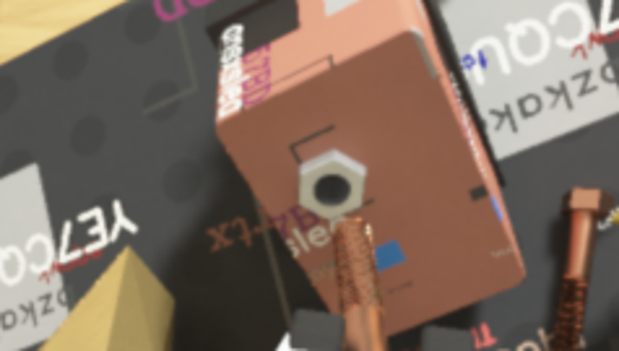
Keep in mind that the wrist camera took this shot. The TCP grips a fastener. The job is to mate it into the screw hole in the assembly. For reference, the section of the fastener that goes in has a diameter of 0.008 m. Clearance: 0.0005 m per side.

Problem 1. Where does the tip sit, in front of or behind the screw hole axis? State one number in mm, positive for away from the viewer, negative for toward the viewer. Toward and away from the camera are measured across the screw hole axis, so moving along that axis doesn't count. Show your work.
Tip at (352, 233), screw hole at (331, 190)
Gap along the axis ≈ 35.7 mm
Pushed straight in, it lands at (340, 139)
Its miss has a component of 49.5 px toward the viewer
Scale that way ≈ 3.82 px/mm
Offset = 49.5 / 3.82 = 13.0 mm
=> -13.0
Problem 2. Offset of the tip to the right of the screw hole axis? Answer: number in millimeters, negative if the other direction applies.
3.2
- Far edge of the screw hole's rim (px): (333, 206)
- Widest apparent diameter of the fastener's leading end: 39 px
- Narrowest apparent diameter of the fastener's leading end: 32 px
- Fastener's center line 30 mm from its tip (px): (364, 334)
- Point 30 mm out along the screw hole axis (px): (340, 269)
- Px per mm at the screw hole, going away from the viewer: 3.7
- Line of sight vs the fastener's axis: 36°
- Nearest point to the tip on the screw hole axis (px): (341, 286)
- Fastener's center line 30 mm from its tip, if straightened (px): (364, 334)
